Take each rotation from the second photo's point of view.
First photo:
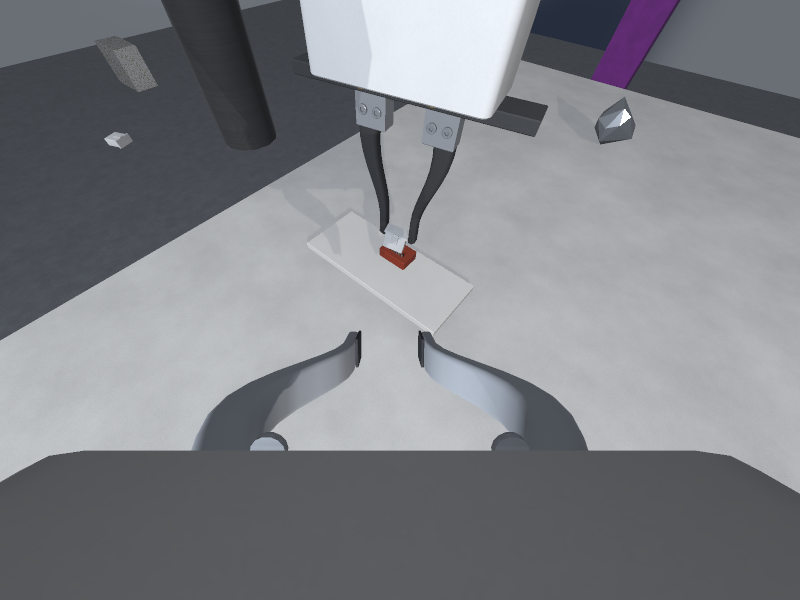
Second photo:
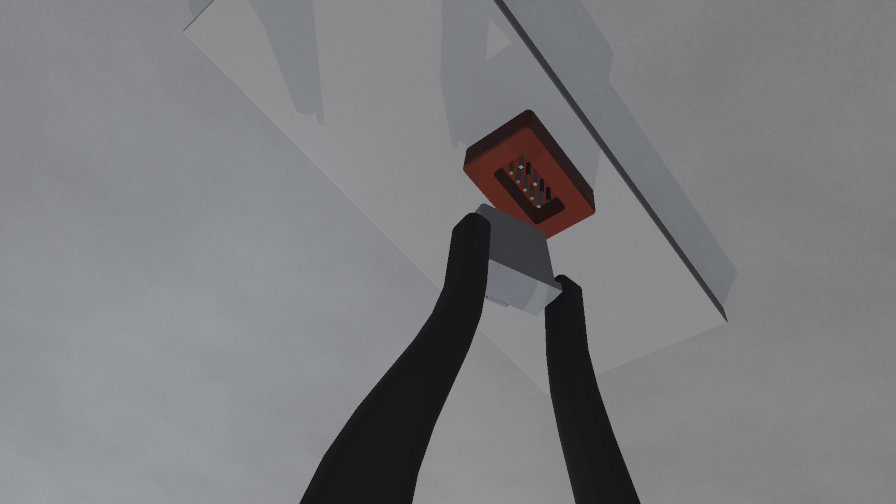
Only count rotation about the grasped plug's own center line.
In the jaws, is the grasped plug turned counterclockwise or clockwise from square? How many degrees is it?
Counterclockwise, 6 deg
